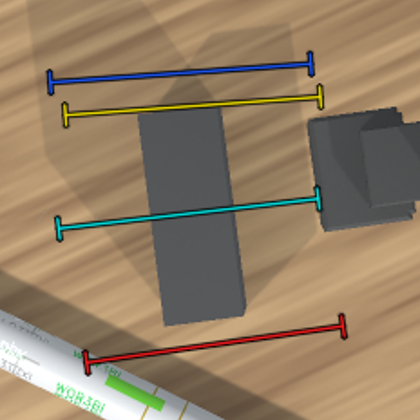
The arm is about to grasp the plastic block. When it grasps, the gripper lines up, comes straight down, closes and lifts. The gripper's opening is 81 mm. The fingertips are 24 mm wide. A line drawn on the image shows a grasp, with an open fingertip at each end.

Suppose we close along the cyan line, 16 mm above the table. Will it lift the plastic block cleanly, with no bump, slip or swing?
Yes
